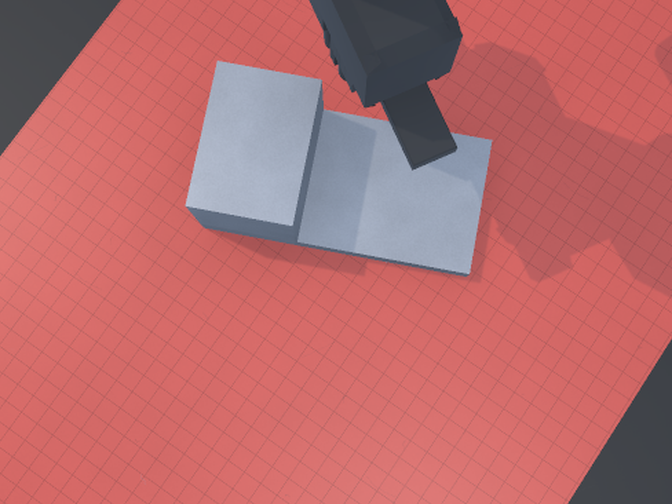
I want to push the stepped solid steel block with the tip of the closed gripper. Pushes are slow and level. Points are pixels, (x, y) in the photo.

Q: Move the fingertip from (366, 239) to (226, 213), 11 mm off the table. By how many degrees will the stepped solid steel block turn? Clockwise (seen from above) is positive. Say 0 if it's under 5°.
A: 40
